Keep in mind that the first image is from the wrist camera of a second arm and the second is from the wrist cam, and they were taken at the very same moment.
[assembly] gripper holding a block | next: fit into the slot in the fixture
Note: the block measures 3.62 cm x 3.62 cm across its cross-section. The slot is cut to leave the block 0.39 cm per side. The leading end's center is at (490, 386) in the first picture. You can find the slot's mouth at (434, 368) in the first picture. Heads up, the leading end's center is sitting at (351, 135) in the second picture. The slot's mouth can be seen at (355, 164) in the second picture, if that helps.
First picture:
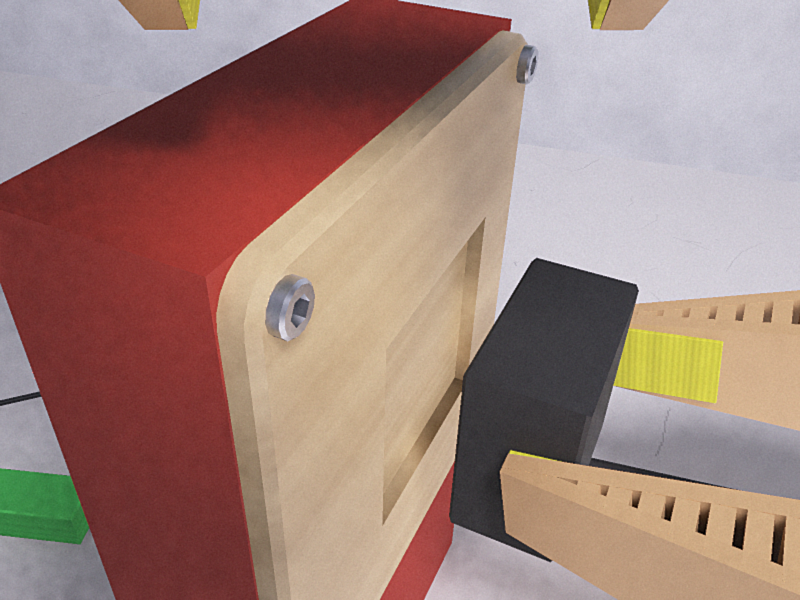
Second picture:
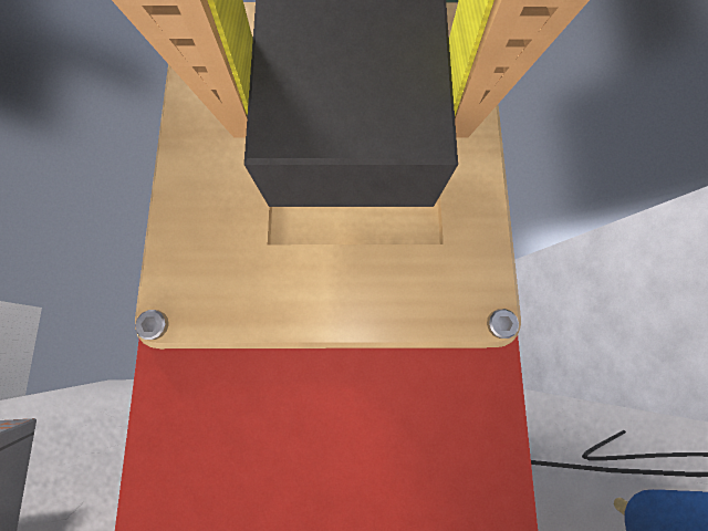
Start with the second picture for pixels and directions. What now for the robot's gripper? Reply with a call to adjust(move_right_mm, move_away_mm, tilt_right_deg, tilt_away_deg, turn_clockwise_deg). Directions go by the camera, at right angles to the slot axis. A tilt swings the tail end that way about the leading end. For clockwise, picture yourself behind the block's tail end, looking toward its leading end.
adjust(1.0, -1.1, 0, 0, 0)
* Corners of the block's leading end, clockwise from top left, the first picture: (531, 261), (510, 395), (448, 515), (463, 374)
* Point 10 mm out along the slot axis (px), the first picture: (484, 385)
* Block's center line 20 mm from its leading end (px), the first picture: (597, 422)
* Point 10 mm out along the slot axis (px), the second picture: (355, 143)
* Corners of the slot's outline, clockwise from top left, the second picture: (275, 91), (434, 91), (443, 244), (267, 244)
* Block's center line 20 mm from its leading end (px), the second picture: (351, 70)
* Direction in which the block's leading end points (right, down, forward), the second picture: [-0.01, 0.22, 0.97]
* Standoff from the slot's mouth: 12 mm
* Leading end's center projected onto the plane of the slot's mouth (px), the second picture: (351, 160)
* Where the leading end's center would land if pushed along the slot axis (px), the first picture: (433, 367)
